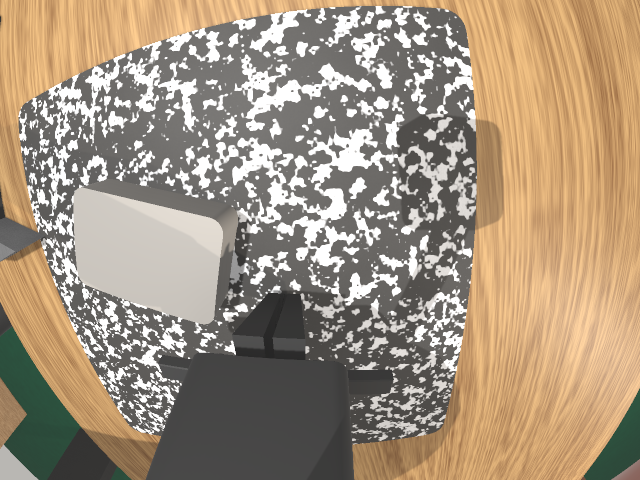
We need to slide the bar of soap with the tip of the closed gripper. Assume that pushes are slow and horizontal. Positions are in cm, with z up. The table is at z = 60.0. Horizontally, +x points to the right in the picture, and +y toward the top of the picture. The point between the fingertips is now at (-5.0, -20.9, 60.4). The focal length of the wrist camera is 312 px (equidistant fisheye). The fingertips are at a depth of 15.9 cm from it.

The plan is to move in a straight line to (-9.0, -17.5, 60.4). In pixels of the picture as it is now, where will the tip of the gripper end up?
(204, 237)

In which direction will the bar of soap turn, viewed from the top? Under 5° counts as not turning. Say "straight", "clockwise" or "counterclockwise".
counterclockwise
